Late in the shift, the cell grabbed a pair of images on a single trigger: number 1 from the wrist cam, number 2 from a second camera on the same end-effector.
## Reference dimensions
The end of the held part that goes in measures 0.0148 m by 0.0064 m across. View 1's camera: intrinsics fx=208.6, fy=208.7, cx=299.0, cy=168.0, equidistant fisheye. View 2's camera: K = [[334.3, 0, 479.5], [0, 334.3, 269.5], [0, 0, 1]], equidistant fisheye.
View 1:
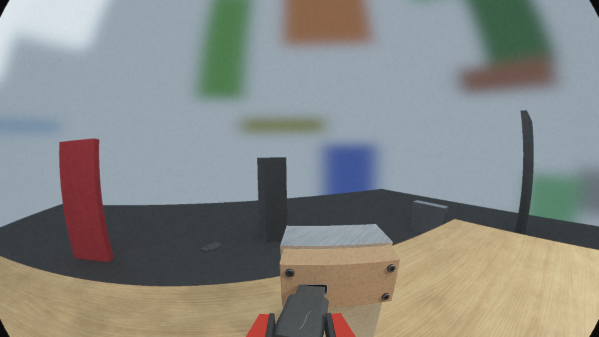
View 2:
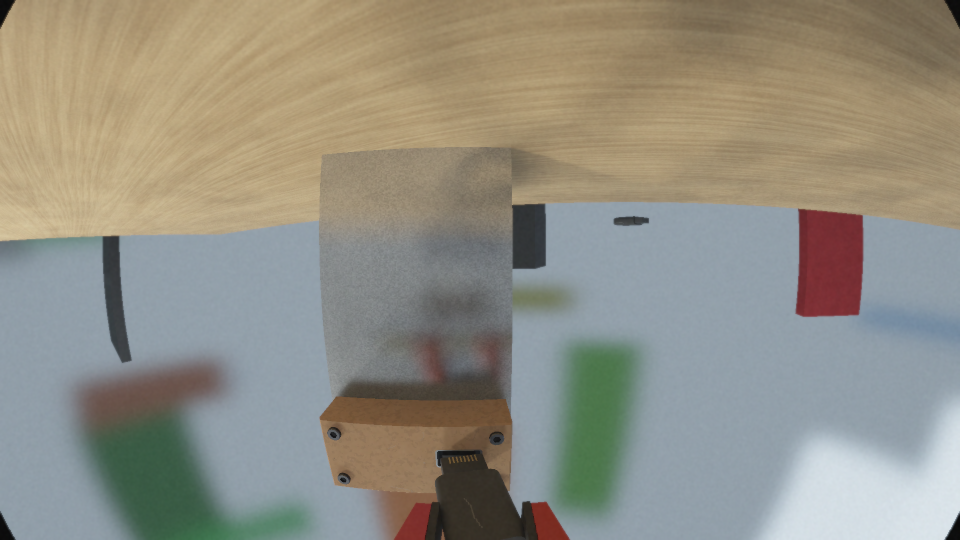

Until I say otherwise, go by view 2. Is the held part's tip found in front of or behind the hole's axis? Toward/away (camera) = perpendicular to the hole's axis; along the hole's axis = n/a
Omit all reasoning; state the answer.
behind

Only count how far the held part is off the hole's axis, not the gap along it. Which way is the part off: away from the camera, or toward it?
away

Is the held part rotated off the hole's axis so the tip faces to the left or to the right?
left

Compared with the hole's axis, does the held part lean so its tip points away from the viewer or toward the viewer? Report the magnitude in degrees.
1° toward

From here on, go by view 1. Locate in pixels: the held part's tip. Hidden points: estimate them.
[311, 290]

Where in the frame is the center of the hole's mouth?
[313, 289]

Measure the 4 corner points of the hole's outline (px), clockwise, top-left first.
[299, 285], [327, 284], [326, 294], [299, 294]

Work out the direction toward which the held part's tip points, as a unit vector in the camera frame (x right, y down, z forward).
[0.21, -0.04, 0.98]

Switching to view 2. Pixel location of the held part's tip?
[461, 462]

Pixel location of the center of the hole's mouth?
[459, 458]

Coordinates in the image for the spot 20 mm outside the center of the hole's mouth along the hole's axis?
[459, 495]

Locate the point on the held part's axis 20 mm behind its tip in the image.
[473, 499]

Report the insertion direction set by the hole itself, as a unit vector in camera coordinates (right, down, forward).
[-0.05, -0.06, 1.00]

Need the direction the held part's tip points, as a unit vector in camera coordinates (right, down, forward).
[-0.21, -0.08, 0.97]

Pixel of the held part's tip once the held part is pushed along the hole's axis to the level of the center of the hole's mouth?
[461, 460]

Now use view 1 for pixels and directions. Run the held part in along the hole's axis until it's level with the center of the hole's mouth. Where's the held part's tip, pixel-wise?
[311, 288]

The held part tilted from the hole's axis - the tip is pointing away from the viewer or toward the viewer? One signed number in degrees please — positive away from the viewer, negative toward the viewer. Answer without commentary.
1
